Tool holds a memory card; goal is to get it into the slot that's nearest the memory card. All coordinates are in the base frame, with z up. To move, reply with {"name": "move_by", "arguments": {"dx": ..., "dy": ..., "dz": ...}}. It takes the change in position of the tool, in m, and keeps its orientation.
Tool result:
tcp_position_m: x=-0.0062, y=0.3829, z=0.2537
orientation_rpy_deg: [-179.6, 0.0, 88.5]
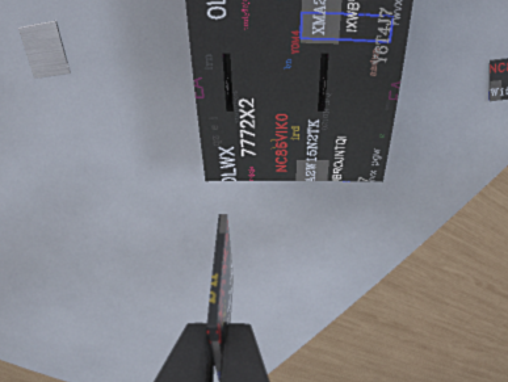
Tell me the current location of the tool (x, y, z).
x=-0.0062, y=0.3829, z=0.2537
